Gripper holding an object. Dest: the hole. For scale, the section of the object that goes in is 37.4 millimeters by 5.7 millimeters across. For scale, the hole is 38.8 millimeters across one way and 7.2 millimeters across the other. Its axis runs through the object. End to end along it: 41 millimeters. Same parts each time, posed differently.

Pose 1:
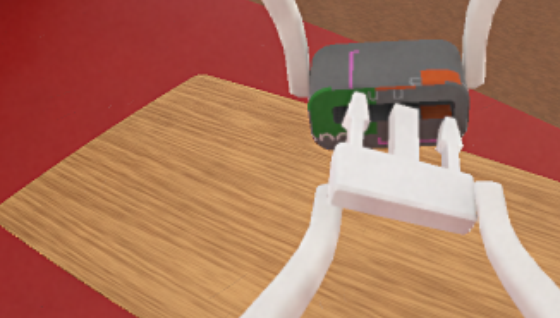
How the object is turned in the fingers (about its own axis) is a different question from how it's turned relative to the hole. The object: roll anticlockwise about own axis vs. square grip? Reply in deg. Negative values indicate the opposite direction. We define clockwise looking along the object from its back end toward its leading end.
-21

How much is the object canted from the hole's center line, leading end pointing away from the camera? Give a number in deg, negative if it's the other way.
-2

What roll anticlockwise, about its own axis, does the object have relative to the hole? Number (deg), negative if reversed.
-21
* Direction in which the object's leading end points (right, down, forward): [-0.03, -0.77, 0.63]

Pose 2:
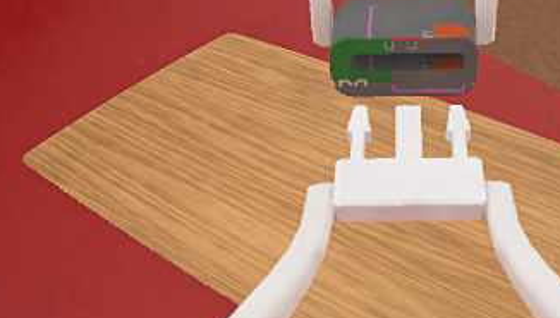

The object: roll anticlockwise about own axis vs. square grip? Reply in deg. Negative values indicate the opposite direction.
0

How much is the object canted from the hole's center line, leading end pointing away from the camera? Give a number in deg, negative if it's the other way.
0

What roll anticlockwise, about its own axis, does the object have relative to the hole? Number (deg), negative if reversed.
0
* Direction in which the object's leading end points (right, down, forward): [-0.03, -0.77, 0.63]

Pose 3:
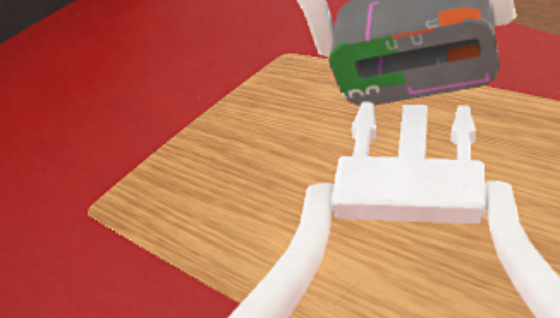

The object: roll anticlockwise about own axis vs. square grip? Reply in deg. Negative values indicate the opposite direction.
0

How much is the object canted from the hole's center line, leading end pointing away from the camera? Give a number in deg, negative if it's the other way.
-1

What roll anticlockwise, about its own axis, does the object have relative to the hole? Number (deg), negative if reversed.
-13
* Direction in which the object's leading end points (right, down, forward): [0.03, -0.78, 0.62]

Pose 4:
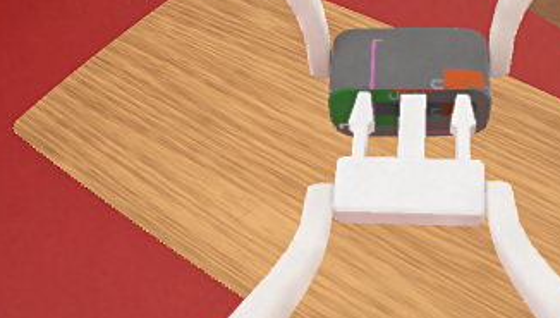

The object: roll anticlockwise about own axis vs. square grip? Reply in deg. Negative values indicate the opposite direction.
0

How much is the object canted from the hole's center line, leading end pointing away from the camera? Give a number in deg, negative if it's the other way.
1

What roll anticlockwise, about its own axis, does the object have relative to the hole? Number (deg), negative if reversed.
0
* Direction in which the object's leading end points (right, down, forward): [0.02, -0.88, 0.47]

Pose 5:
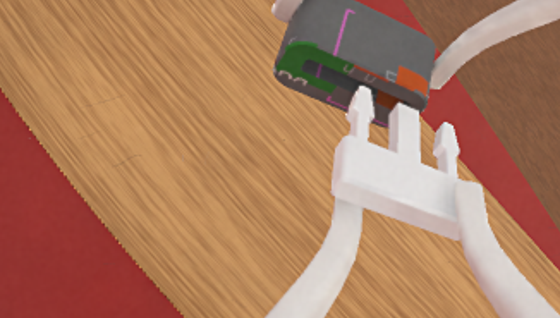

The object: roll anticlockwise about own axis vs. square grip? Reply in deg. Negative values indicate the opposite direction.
-31

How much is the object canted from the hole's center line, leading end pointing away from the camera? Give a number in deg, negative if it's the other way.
14

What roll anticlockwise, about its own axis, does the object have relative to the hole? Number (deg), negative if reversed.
0
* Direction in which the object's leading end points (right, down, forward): [-0.03, -0.77, 0.63]

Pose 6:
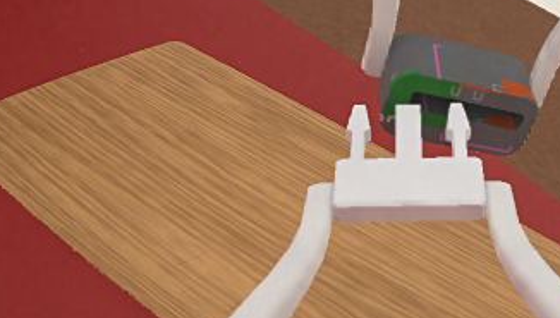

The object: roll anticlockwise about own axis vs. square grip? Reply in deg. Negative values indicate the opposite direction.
0

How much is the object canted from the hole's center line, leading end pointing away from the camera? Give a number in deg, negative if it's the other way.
-6

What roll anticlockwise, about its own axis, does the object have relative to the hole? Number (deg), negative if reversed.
16
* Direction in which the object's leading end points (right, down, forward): [-0.04, -0.79, 0.62]

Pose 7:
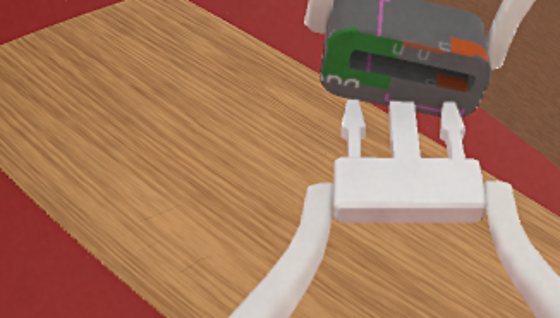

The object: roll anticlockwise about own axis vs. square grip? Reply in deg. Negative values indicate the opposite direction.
-7

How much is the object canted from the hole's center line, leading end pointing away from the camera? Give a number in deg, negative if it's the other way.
-4

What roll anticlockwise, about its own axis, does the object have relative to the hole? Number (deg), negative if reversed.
9
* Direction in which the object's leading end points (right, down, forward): [-0.10, -0.81, 0.57]

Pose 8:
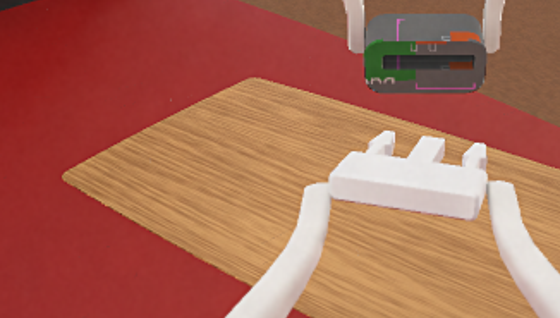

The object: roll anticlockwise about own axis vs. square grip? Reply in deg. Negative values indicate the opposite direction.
-4

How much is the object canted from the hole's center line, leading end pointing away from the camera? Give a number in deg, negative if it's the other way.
18

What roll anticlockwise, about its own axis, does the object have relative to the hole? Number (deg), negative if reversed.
-1
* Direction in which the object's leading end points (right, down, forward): [0.21, -0.44, 0.87]
